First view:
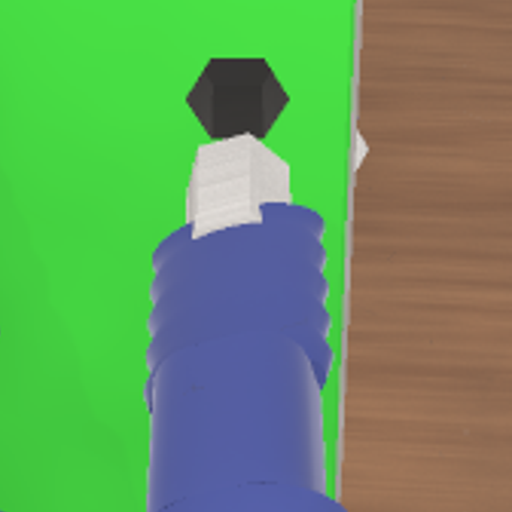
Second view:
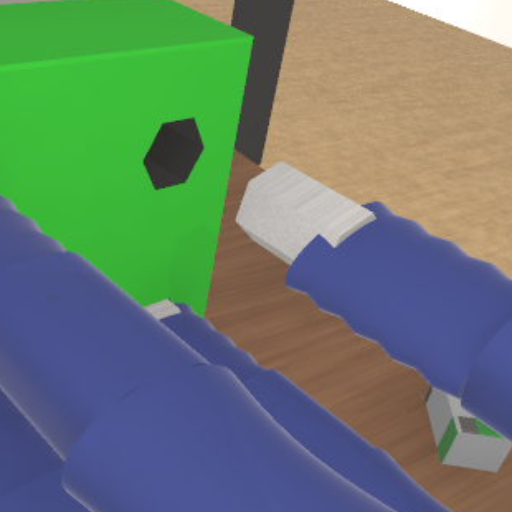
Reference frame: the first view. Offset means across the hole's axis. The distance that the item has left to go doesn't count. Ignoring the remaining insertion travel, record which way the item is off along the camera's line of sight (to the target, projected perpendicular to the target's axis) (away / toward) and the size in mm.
Toward, 1.5 mm
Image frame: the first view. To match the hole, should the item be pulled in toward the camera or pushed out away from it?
Pushed out
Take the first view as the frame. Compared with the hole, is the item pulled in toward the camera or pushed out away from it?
Pulled in
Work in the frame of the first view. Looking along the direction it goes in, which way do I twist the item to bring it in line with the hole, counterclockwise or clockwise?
Twist it 17° clockwise.
